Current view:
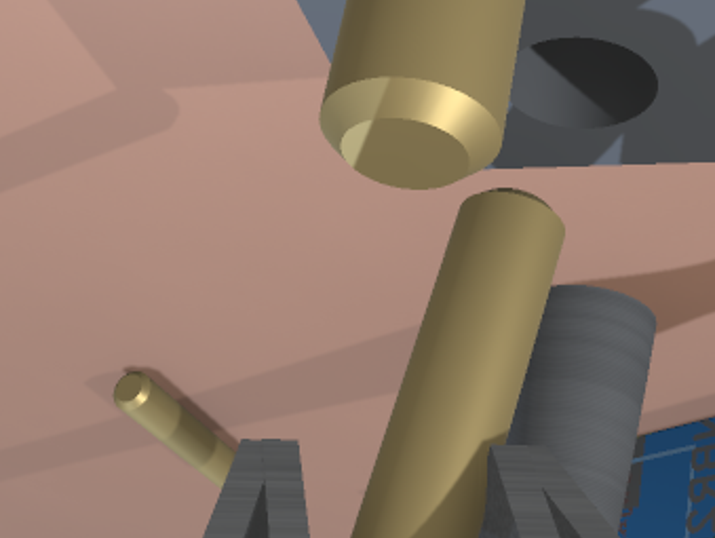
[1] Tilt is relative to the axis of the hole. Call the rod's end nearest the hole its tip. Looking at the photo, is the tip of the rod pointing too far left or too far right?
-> It's pointing too far right.
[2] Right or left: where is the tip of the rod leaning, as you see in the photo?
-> right
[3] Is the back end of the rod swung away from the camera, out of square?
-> No
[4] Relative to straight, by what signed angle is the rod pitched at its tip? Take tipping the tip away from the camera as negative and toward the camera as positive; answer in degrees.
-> -2°
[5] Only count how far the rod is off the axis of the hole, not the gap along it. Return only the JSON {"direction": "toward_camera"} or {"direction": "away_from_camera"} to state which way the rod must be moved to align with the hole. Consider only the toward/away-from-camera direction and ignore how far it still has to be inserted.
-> {"direction": "toward_camera"}
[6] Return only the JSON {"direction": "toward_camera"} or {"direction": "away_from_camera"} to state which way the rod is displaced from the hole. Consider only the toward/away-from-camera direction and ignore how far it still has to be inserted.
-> {"direction": "away_from_camera"}
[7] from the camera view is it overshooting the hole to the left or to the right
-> to the left
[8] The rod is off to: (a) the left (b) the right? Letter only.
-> a
